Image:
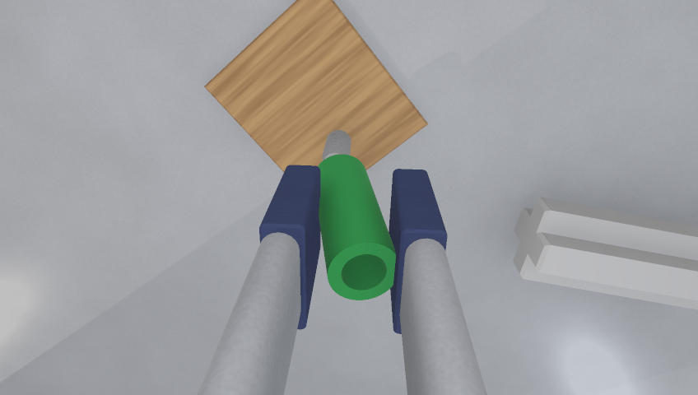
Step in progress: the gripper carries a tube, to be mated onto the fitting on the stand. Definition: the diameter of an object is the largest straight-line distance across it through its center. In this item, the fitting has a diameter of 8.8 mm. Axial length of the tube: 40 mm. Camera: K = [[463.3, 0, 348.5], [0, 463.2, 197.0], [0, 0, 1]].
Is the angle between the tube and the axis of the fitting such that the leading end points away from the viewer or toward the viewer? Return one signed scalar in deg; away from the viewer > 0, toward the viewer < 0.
-5
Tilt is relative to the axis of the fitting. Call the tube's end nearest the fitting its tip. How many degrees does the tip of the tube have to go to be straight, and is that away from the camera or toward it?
5°, away from the camera
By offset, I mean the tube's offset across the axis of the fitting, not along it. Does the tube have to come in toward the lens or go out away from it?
out
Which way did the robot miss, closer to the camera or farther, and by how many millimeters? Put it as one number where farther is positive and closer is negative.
-2.4 mm
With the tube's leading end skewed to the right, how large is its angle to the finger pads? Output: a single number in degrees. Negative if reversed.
-10
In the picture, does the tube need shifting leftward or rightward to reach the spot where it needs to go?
It needs shifting leftward.
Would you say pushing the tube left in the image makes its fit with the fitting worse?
No
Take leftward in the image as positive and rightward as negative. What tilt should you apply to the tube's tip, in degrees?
-11°
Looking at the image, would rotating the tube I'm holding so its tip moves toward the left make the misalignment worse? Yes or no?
Yes
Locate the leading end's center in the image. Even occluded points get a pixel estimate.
[340, 178]
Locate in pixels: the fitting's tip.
[334, 163]
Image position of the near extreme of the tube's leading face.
[344, 153]
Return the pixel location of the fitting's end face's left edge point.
[323, 161]
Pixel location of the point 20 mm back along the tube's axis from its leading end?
[350, 217]
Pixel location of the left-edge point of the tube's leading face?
[313, 176]
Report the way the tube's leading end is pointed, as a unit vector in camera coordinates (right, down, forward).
[-0.14, -0.51, 0.85]
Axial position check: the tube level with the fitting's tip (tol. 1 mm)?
no
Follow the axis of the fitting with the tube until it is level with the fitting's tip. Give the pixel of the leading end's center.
[343, 157]
